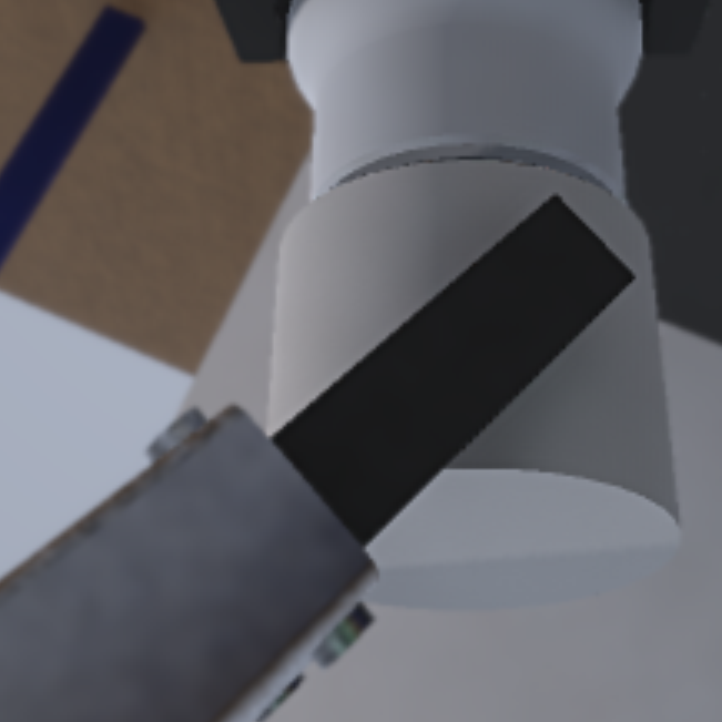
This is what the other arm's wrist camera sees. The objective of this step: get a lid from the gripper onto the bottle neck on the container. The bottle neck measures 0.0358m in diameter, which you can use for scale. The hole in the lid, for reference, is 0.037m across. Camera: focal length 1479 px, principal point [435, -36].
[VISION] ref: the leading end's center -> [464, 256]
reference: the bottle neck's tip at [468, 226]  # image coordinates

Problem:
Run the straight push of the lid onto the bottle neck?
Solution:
Yes. It's lined up and straight, so slide it straight on.
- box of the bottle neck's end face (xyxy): [315, 144, 620, 297]
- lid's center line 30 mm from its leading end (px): [469, 532]
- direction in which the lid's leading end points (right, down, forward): [-0.01, -0.77, 0.64]
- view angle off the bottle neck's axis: 60.4°
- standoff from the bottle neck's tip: 4 mm
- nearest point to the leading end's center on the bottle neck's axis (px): [468, 257]
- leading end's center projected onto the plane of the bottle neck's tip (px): [463, 226]
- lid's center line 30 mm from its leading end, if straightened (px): [469, 532]
